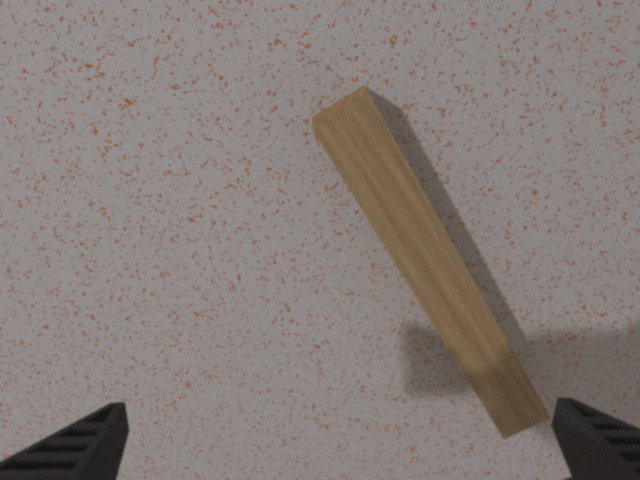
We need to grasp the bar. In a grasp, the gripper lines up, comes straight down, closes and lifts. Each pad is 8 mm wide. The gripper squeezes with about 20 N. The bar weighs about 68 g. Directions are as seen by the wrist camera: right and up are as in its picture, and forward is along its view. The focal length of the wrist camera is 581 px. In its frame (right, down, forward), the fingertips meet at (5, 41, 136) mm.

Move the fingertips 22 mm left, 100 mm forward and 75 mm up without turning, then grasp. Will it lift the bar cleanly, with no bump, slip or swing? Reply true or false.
false
